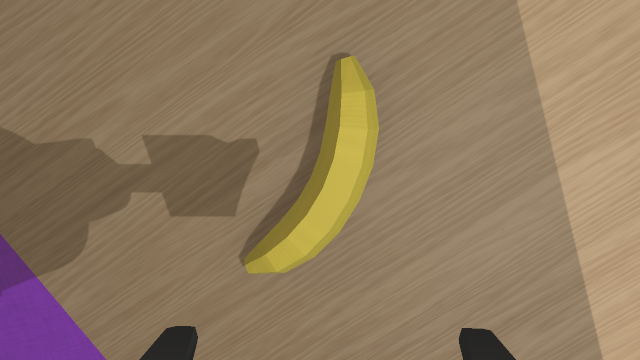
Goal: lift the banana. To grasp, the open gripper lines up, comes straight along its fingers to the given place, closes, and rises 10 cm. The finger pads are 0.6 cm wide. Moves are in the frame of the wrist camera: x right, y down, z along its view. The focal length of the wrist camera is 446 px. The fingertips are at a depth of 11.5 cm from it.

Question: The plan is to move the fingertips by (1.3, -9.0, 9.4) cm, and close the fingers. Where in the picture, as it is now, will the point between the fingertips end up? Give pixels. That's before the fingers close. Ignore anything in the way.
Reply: (351, 72)

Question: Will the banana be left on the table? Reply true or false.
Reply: true

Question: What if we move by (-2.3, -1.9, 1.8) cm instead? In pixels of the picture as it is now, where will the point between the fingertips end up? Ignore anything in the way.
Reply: (250, 250)

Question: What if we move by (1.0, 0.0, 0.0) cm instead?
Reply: (365, 332)
